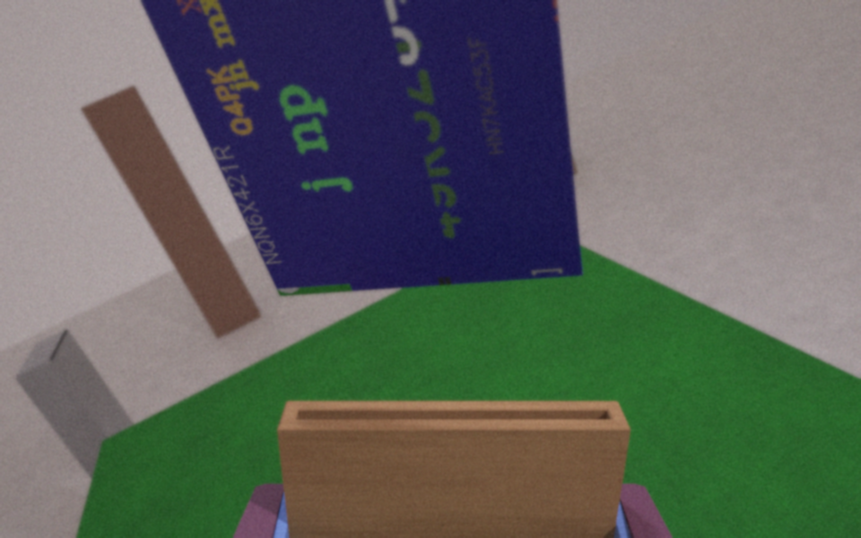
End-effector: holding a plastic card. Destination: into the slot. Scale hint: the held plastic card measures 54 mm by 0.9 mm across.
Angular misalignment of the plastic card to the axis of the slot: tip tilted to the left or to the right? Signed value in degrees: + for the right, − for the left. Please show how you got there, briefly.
Tip at (423, 285)
30 mm back along its center line: (378, 131)
If it were straight, that would be at (422, 110)
The difference has a component of 41.9 px to the left
At about 6.65 px/mm, that's 41.9 / 6.65 = 6.3 mm
Its tail end leans asin(6.3 / 30) = 12° that way, so its tip points to the right
=> 12
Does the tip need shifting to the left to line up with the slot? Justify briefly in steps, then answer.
Tip at (423, 285), slot at (453, 413)
Gap along the axis ≈ 22.8 mm
Pushed straight in, it lands at (423, 396)
Its miss has a component of 29.9 px to the left
Scale that way ≈ 5.46 px/mm
Offset = 29.9 / 5.46 = 5.5 mm
=> No
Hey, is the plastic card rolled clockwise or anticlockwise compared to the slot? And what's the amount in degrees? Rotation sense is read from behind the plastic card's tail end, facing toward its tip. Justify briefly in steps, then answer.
Across its tip, its midline runs from (287, 295) to (574, 275)
Matched to the slot, that would run from (282, 312) to (571, 257)
So it's rolled about 10° clockwise
=> 10° clockwise
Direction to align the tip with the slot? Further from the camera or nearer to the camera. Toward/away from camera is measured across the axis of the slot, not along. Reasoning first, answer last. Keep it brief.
Tip at (423, 285), slot at (453, 413)
Gap along the axis ≈ 22.8 mm
Pushed straight in, it lands at (423, 396)
Its miss has a component of 17.3 px further from the camera
Scale that way ≈ 3.2 px/mm
Offset = 17.3 / 3.2 = 5.4 mm
=> Nearer
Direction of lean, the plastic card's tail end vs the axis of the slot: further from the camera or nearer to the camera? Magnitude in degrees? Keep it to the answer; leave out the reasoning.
15° nearer
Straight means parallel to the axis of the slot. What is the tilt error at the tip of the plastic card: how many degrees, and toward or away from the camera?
15° away from the camera
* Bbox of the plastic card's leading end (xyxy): [287, 273, 574, 296]
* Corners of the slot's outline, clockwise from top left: (298, 408), (607, 408), (611, 418), (295, 418)
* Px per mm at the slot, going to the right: 5.6
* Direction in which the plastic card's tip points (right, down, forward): [0.22, 0.76, 0.61]
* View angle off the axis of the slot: 54°
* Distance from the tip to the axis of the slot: 7.7 mm
